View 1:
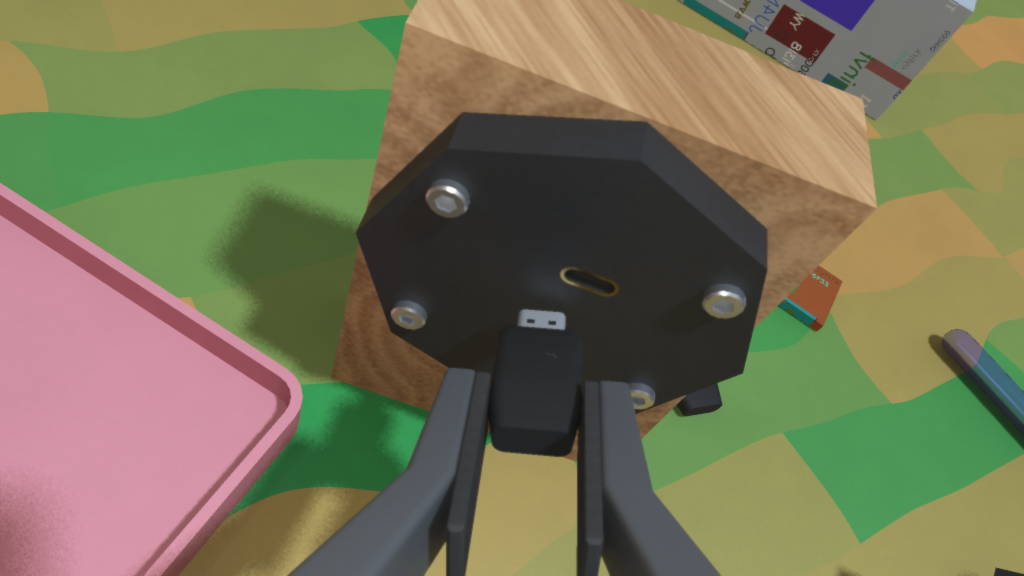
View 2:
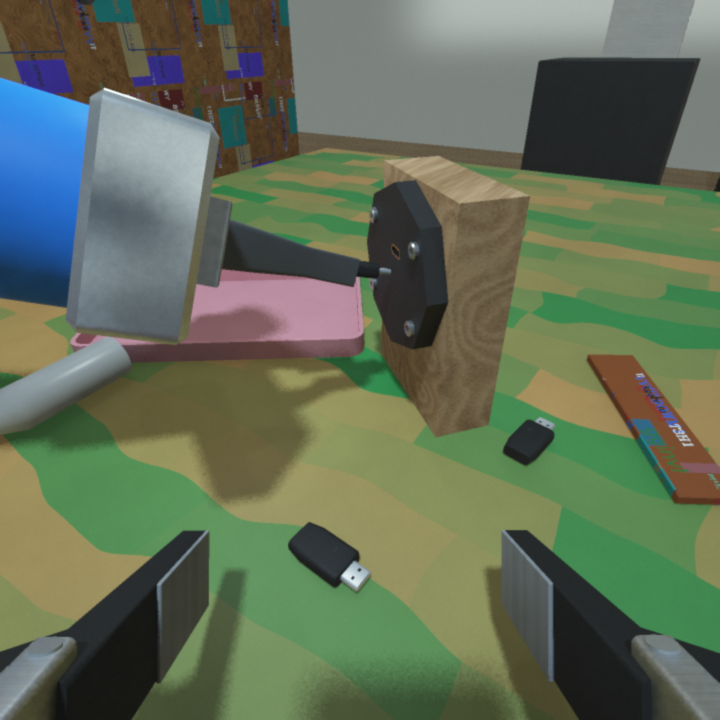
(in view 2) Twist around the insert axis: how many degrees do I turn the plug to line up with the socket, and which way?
16.7°, clockwise
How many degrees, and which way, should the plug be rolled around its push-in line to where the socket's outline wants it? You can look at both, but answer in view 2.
16.7° clockwise.
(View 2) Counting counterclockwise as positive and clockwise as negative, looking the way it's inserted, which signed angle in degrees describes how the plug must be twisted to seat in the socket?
-16.7°
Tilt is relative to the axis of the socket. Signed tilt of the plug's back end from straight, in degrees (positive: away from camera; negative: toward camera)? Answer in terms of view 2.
-8.8°
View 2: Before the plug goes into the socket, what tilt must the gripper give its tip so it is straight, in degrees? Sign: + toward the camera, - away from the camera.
+8.8°
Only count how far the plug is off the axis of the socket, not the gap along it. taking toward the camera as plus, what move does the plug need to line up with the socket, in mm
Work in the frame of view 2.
+8.4 mm
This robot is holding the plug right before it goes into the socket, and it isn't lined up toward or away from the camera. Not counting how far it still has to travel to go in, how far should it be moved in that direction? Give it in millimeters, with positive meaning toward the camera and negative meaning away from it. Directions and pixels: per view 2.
+8.4 mm
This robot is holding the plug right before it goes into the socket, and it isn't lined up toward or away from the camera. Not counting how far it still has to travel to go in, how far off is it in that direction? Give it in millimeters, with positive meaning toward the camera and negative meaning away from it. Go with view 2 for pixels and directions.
-8.4 mm
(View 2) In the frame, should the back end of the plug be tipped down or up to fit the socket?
down
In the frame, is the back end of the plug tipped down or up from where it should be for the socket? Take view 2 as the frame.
up
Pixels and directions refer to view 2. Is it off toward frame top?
No
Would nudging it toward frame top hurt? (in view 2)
No
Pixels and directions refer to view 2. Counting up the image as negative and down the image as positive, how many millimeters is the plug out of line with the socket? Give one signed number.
+7.8 mm
